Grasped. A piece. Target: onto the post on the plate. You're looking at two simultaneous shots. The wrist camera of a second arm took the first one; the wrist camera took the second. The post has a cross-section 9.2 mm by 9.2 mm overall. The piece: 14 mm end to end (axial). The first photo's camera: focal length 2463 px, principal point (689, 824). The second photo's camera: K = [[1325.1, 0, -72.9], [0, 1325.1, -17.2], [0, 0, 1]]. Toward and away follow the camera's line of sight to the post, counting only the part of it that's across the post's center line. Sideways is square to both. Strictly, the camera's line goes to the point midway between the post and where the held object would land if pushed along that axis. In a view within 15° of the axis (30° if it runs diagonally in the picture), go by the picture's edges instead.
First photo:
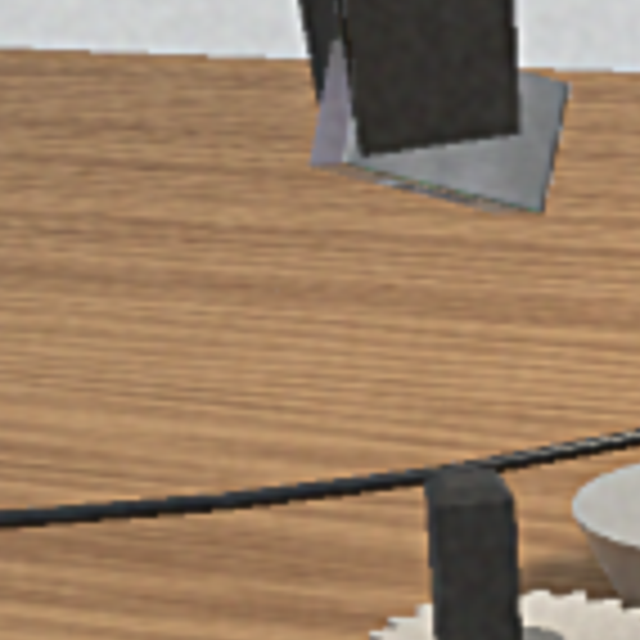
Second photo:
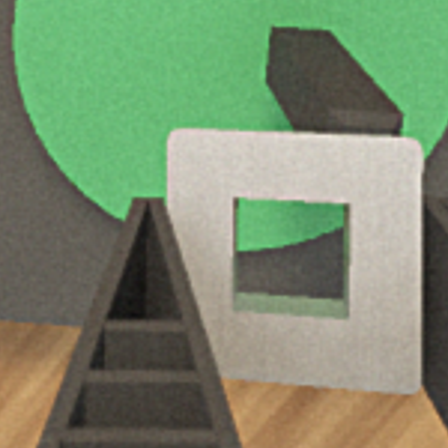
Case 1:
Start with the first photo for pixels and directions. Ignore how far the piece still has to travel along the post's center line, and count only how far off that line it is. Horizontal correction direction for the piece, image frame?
right

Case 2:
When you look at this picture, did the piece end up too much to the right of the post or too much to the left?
left

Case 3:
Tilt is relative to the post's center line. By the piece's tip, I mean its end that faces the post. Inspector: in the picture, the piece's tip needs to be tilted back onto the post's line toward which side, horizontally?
Right

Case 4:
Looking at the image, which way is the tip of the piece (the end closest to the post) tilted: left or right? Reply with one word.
left

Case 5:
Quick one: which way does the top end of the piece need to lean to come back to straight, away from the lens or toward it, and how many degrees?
Toward the lens, 14°

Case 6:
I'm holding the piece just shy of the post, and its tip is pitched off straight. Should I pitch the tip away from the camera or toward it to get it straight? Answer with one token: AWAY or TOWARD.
AWAY

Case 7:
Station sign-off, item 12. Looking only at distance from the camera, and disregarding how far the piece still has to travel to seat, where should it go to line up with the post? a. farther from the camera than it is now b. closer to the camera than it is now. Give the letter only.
b

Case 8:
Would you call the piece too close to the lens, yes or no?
No

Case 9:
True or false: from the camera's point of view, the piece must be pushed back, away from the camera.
False
